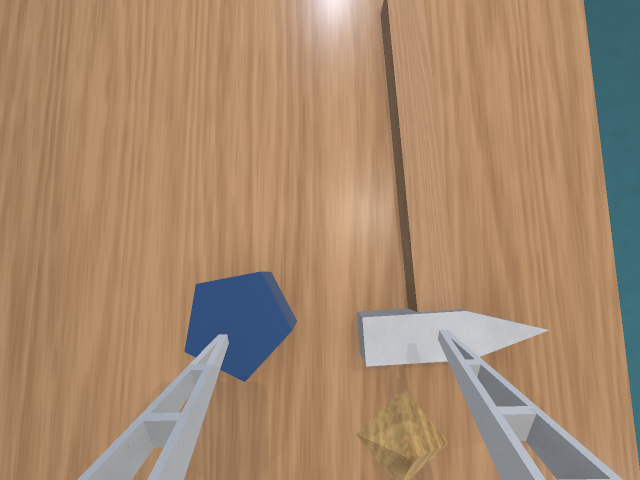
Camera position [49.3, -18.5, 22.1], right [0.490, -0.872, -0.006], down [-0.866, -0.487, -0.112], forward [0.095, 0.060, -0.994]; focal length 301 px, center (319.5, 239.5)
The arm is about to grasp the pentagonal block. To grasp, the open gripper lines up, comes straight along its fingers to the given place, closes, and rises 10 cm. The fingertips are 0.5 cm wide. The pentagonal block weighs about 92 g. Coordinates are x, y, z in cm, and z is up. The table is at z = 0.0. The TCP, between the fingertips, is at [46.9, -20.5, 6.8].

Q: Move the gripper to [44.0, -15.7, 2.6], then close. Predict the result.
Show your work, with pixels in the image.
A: Open fingertips: [160, 327] and [324, 324]
Their height above the table: 2.6 cm
Way in: clear.
The fingers overlap it by 1.5 cm from their tips.
Width at the pads: 6.2 cm
Once gripped, the pads press on it about 5° from head-on.
Weight: about 92 g
Center of mass: [243, 318]
The pads can hold that.
Answer: It's held firmly, and lifts cleanly.
